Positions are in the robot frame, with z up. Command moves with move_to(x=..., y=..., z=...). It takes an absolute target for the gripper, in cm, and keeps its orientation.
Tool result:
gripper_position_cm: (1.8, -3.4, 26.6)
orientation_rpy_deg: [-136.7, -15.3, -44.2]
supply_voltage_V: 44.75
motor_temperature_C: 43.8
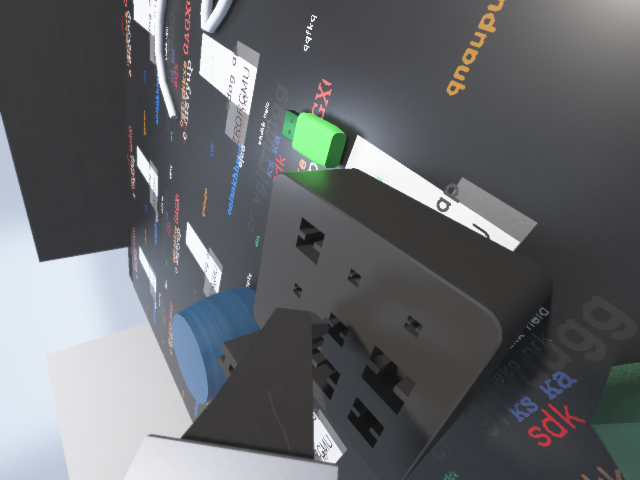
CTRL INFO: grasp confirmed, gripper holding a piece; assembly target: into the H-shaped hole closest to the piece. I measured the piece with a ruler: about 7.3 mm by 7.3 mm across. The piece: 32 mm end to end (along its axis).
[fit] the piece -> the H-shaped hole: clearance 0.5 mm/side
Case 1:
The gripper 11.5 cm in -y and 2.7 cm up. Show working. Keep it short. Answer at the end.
Now at (1.8, -3.4, 26.6)
Move by (0.0, -11.5, 2.7)
x: 1.8 + 0.0 = 1.8
y: -3.4 - 11.5 = -14.9
z: 26.6 + 2.7 = 29.3
Final answer: move_to(x=1.8, y=-14.9, z=29.3)
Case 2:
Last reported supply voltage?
44.75 V
